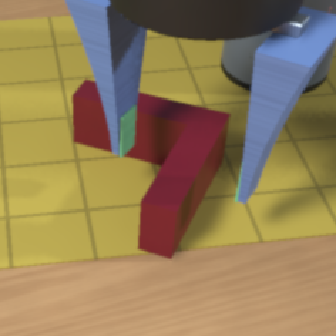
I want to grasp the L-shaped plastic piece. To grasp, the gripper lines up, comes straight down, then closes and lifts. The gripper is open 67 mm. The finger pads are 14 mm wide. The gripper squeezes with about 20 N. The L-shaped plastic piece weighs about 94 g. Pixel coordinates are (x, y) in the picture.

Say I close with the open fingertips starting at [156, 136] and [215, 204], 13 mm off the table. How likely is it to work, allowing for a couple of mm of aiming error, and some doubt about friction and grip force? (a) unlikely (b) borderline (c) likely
a
